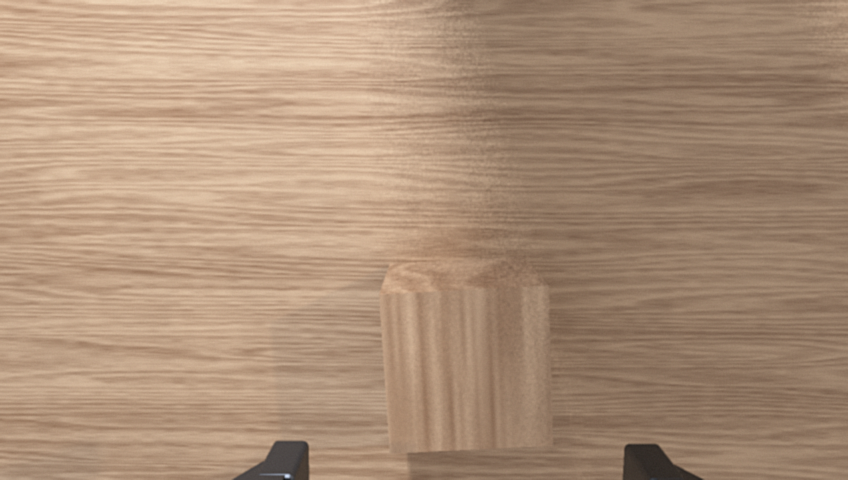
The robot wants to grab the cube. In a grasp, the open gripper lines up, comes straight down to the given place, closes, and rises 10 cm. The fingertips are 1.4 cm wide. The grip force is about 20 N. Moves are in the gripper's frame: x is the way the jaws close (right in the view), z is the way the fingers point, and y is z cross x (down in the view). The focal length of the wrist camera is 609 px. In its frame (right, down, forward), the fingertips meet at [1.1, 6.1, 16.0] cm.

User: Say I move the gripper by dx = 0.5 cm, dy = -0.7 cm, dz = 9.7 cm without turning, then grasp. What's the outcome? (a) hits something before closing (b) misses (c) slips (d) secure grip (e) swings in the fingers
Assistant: d

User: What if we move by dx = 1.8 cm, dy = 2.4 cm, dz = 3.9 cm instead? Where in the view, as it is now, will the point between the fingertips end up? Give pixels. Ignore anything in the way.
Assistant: [512, 479]

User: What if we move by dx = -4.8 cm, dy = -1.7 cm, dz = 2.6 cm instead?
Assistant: [302, 373]
